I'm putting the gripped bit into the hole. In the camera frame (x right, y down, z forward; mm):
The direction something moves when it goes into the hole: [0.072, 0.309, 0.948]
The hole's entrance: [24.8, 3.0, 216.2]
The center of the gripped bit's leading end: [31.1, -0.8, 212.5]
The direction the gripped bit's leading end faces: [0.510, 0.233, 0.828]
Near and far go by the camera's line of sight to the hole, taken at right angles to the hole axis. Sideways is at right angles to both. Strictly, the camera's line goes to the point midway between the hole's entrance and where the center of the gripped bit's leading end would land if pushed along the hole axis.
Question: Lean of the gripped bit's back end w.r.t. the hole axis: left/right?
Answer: Left
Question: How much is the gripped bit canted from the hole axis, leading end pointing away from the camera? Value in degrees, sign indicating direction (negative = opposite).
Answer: 7.8
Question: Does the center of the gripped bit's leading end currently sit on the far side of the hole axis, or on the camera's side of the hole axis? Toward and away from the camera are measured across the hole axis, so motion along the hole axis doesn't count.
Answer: Far side
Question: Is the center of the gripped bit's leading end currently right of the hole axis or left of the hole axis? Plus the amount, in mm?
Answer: Right, 6.0 mm
